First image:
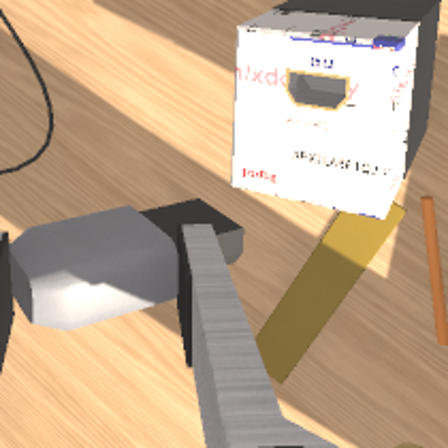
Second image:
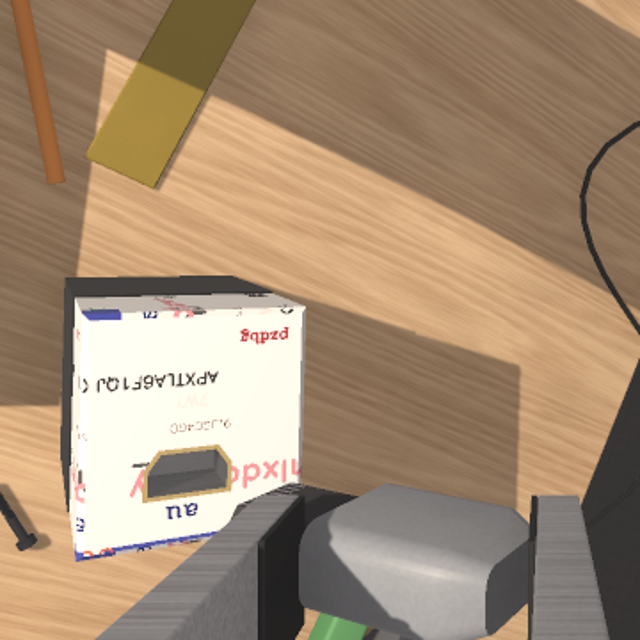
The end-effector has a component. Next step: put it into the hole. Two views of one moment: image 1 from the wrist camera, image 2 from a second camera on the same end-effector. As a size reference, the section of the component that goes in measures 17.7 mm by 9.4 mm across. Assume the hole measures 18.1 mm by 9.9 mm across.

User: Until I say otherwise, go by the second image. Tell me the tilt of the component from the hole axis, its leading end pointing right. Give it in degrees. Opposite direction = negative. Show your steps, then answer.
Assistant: Leading end at [263, 520]
30 mm back along its center line: [412, 556]
If it were straight, that would be at [314, 590]
The difference has a component of 112.2 px right
At about 6.84 px/mm, that's 112.2 / 6.84 = 16.4 mm
Its back end leans asin(16.4 / 30) = 33° that way, so its leading end points left
Answer: -33
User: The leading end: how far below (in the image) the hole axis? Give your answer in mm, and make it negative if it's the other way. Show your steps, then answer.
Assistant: Leading end at [263, 520], hole at [188, 472]
Gap along the axis ≈ 78.1 mm
Pushed straight in, it lands at [189, 418]
Its miss has a component of 53.7 px toward the top of the picture
Scale that way ≈ 4.06 px/mm
Offset = 53.7 / 4.06 = 13.2 mm
Answer: -13.2
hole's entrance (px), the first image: [316, 90]
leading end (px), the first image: [220, 231]
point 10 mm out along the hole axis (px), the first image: [307, 98]
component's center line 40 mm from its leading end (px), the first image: [55, 274]
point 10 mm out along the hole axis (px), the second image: [195, 483]
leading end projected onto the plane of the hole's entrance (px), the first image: [313, 130]
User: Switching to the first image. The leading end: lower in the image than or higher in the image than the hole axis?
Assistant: lower
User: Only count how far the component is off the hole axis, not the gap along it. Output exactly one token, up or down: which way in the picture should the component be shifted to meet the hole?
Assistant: up
